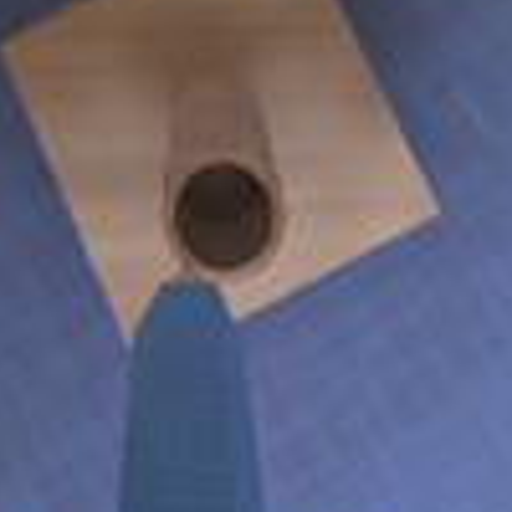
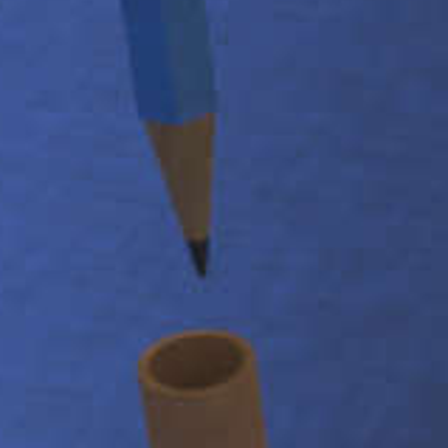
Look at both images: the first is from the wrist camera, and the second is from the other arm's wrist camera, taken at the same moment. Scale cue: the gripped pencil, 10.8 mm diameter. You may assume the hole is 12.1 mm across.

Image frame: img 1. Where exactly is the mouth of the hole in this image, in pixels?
[224, 216]
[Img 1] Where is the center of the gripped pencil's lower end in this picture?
[186, 267]
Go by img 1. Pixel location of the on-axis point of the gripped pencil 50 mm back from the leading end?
[189, 431]
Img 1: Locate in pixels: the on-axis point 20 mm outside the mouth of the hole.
[228, 261]
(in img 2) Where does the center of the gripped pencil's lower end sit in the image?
[202, 275]
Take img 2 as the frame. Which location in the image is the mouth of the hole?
[196, 362]
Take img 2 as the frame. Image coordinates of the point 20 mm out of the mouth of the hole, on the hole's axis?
[176, 223]
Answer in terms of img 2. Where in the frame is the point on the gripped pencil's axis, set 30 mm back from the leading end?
[171, 59]
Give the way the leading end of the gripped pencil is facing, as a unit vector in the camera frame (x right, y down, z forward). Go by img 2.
[0.06, 0.80, 0.60]
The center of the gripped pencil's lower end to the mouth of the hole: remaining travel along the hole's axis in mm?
9.2 mm
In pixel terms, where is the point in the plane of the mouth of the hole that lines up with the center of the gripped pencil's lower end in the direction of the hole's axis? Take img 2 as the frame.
[211, 337]
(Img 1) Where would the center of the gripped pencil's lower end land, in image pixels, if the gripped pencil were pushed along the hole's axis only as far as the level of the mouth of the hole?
[186, 245]
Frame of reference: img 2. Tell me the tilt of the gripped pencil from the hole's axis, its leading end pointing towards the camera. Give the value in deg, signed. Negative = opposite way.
0
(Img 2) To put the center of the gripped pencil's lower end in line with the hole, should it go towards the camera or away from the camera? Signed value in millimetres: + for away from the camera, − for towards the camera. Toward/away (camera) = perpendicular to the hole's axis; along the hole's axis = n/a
-5.1
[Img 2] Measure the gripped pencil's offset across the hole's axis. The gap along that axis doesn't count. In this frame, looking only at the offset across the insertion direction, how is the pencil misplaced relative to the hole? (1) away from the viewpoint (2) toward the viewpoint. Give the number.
1
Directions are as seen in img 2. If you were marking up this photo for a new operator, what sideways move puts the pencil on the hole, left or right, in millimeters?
Left, 2.3 mm
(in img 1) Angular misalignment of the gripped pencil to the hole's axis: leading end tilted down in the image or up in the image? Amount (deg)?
0°
